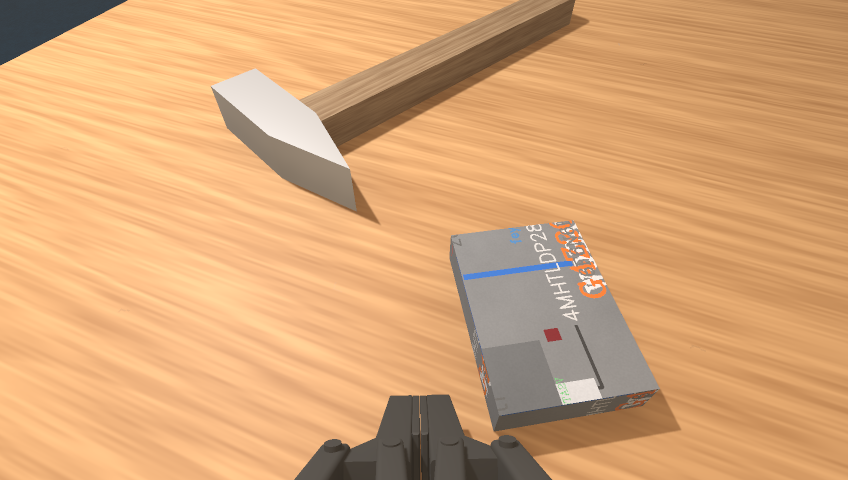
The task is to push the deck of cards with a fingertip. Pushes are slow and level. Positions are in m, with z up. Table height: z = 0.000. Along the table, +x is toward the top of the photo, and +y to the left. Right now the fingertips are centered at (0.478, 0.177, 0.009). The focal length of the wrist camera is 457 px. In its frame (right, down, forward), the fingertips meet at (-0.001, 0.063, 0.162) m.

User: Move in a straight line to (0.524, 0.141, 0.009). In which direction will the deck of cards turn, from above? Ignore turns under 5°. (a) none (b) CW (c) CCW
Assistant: b
